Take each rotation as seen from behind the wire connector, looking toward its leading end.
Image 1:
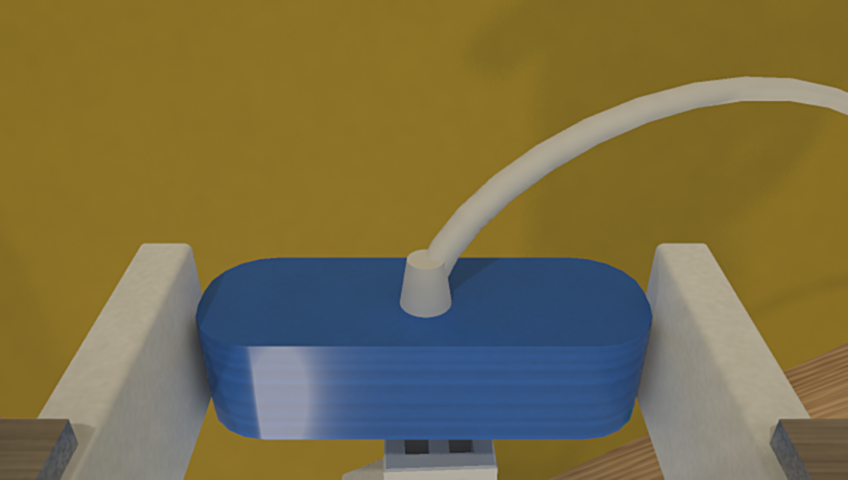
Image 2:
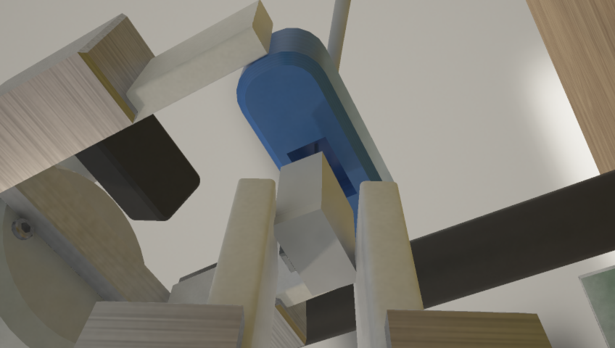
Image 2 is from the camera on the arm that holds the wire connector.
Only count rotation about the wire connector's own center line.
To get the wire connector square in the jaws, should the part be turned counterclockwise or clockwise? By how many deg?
25° clockwise
